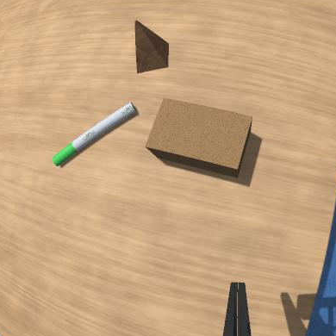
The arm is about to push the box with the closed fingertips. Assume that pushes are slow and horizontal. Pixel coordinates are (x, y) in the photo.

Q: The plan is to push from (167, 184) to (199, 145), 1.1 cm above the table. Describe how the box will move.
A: It slides along with almost no turn.
